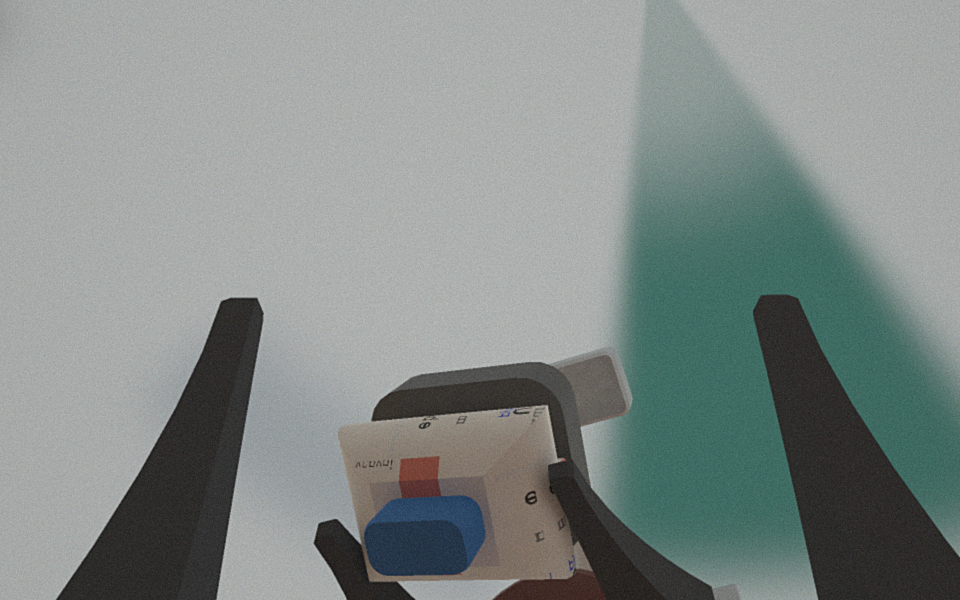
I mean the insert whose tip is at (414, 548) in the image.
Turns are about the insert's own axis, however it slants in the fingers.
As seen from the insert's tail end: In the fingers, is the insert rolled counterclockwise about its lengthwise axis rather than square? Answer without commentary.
Yes
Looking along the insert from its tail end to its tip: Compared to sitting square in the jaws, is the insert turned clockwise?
No
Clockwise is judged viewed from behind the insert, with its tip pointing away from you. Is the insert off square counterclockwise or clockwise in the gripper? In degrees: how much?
Counterclockwise, 8°
